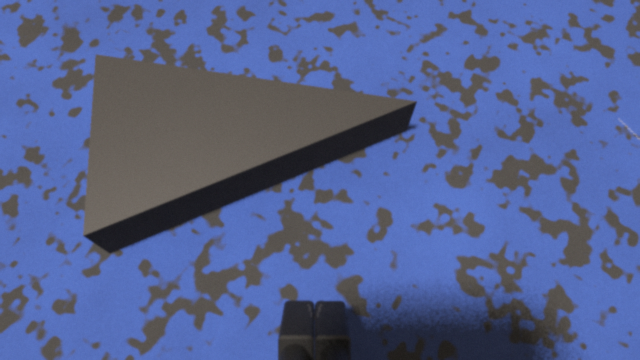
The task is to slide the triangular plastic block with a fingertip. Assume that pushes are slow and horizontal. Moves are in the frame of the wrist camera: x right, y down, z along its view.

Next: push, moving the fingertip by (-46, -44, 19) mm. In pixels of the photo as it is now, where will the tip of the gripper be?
(152, 173)

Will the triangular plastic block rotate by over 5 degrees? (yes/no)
yes
